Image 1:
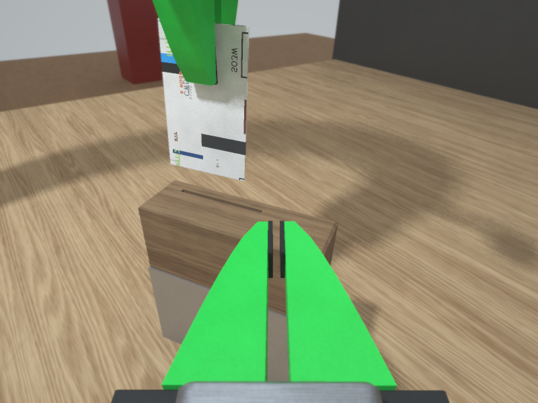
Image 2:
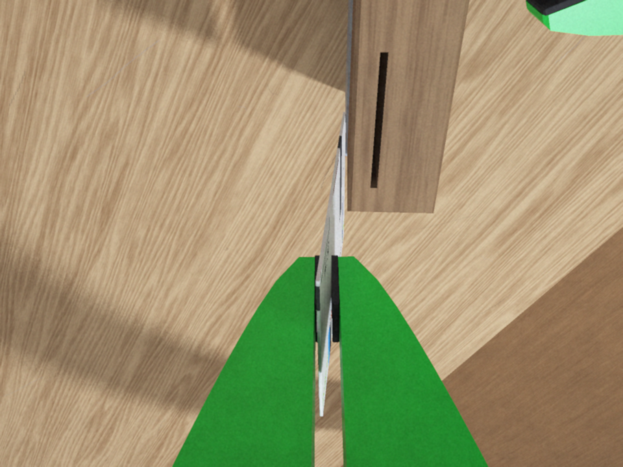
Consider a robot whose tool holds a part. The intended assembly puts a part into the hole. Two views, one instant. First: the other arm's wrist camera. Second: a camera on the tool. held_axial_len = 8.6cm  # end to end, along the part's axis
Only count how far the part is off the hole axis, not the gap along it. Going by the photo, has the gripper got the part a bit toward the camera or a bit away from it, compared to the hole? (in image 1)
A bit away from the camera, 20 mm.
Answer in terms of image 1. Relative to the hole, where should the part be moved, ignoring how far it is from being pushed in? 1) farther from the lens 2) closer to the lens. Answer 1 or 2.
2
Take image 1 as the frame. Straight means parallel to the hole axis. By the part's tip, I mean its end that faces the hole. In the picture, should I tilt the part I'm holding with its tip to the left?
No
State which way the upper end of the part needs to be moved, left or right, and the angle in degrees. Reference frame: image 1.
Left, 2.0 degrees
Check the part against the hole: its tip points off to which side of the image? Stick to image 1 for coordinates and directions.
Left
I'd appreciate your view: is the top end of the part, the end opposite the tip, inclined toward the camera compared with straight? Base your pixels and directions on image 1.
No
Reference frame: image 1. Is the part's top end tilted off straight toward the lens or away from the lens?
Away from the lens, 3.3 degrees.
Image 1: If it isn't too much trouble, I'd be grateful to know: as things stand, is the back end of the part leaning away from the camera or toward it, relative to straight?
Away
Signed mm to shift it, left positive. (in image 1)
-7 mm
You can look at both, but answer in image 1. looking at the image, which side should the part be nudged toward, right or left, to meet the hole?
right
